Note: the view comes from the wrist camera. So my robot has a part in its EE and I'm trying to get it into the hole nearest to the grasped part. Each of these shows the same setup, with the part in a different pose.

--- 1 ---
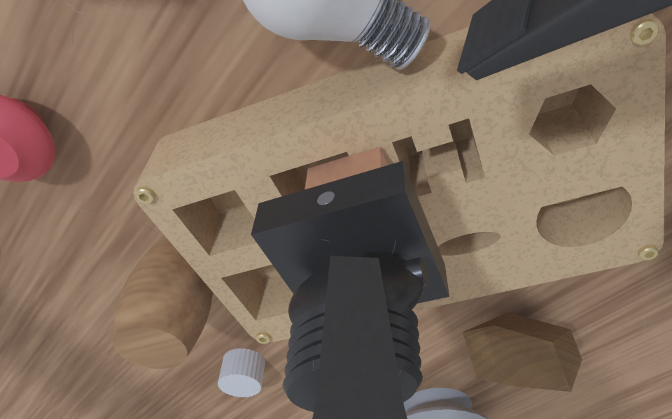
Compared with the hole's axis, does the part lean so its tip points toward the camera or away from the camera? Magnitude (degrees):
Toward, 1°
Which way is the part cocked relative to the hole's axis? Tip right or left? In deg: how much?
Right, 1°
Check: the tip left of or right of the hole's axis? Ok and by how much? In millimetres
Right, 11.1 mm
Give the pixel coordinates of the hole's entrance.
(323, 194)
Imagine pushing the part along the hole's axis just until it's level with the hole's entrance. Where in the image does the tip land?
(357, 183)
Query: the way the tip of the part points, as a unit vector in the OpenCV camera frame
[0.05, -0.67, 0.74]

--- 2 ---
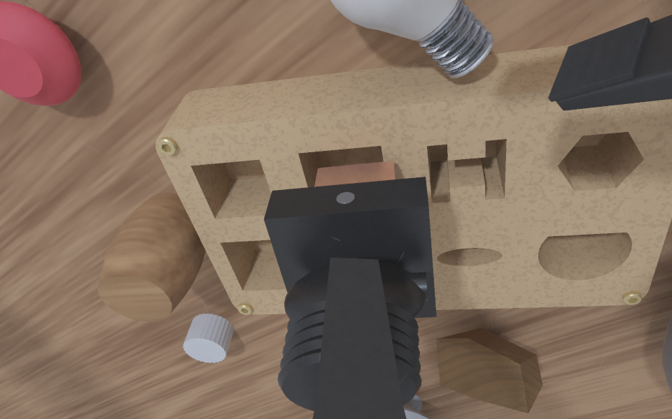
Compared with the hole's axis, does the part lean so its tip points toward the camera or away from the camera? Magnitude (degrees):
Away, 4°
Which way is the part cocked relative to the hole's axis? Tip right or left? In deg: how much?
Left, 2°
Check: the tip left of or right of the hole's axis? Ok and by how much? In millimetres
Right, 5.4 mm
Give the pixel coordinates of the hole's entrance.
(346, 182)
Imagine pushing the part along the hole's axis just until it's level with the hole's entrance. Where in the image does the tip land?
(361, 185)
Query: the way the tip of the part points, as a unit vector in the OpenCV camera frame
[0.08, -0.62, 0.78]

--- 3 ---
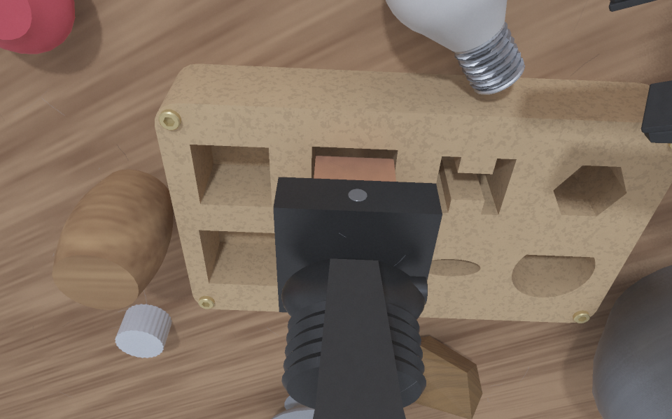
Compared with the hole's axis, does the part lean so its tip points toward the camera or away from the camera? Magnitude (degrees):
0°
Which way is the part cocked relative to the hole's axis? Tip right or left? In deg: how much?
0°
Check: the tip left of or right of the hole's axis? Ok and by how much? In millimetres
0.0 mm
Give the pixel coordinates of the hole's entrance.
(352, 182)
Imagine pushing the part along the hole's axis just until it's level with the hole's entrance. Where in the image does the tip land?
(352, 182)
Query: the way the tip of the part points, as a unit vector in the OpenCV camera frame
[0.02, -0.66, 0.75]

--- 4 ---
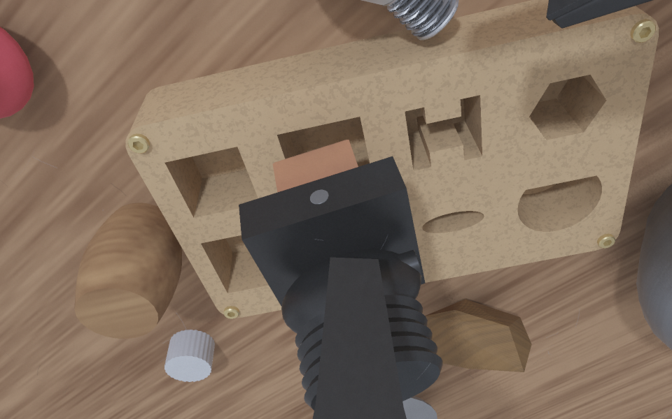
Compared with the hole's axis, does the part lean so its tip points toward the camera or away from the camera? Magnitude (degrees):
Toward, 5°
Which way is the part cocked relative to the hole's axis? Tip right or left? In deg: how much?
Left, 7°
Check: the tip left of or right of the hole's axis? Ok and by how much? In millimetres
Left, 2.9 mm
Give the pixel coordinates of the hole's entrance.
(327, 159)
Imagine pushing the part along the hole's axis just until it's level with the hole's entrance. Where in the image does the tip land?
(319, 161)
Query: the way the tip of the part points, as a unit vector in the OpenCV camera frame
[-0.19, -0.69, 0.69]

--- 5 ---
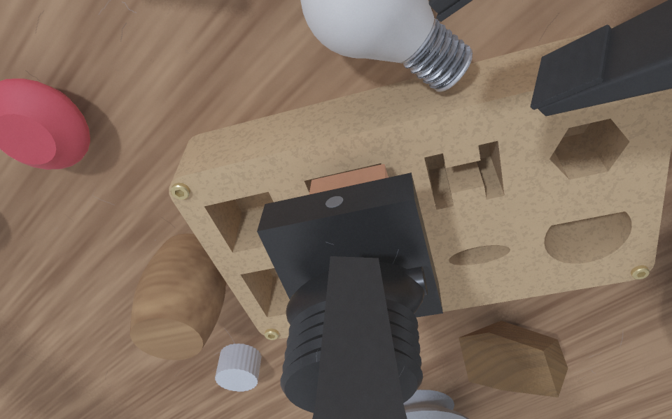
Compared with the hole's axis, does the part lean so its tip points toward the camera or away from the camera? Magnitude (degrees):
Away, 5°
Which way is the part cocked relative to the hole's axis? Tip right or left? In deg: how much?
Right, 2°
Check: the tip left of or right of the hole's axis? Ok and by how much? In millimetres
Right, 1.7 mm
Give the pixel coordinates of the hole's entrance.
(352, 201)
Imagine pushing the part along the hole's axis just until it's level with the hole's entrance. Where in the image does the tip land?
(357, 187)
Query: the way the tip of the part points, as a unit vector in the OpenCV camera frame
[0.06, -0.58, 0.81]

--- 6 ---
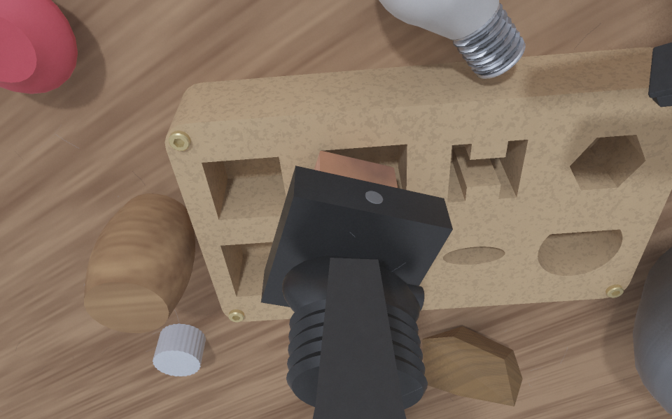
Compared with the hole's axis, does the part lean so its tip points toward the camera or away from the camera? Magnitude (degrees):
0°
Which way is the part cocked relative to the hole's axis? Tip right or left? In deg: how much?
0°
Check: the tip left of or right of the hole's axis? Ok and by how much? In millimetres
Left, 6.7 mm
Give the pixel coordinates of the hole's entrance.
(365, 181)
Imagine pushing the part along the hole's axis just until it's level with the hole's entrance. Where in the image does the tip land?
(345, 182)
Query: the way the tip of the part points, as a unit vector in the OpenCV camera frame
[-0.02, -0.65, 0.76]

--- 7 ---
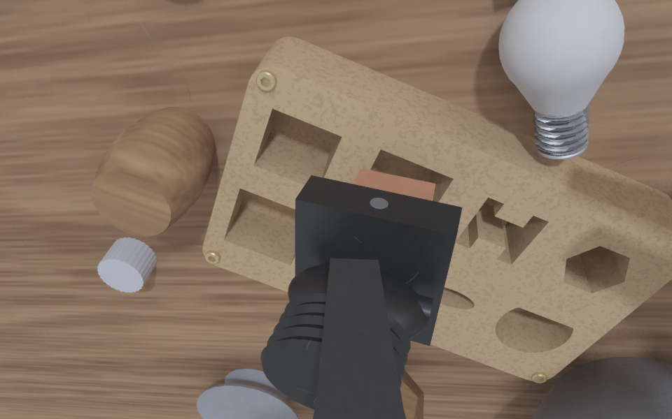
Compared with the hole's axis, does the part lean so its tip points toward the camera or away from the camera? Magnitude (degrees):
Away, 3°
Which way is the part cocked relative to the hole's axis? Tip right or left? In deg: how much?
Right, 9°
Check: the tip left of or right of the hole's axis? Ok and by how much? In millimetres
Left, 1.9 mm
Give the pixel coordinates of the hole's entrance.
(400, 193)
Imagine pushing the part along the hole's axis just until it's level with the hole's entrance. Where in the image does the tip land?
(396, 183)
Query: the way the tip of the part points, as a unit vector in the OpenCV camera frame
[0.30, -0.55, 0.78]

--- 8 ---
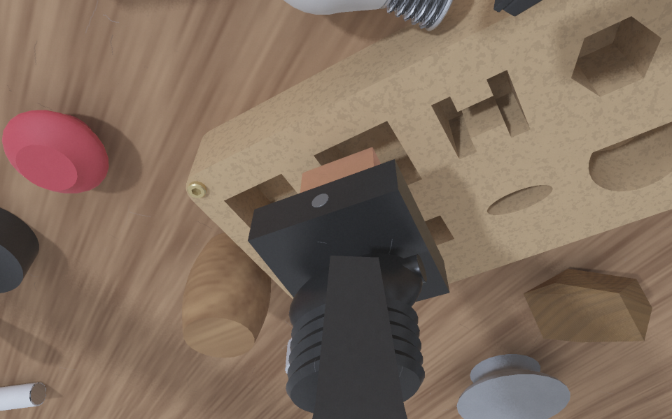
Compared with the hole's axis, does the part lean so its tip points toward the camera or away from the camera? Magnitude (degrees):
Away, 1°
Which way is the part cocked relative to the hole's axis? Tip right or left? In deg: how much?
Right, 1°
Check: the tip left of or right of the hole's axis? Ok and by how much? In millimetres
Left, 5.8 mm
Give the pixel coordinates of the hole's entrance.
(368, 167)
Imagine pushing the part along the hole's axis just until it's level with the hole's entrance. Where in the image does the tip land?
(352, 171)
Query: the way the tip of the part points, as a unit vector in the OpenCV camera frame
[0.02, -0.66, 0.75]
